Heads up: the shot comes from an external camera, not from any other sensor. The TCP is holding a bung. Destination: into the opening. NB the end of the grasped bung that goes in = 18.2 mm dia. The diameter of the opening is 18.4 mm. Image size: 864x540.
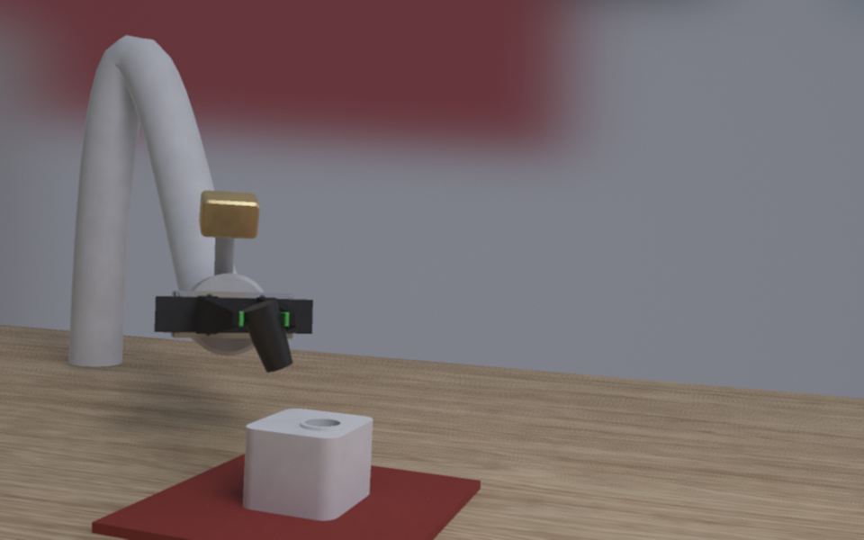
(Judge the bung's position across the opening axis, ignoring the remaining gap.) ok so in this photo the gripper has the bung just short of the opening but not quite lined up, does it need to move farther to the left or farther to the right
farther to the right
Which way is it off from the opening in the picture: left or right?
Left
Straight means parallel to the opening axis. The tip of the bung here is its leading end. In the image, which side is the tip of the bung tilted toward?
Right
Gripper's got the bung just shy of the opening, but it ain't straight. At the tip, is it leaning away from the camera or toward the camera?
Away
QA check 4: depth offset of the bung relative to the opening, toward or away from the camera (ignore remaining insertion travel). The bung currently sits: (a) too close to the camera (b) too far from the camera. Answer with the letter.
b
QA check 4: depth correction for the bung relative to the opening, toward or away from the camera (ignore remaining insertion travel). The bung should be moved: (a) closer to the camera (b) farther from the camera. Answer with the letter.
a
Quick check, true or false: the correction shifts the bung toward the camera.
True
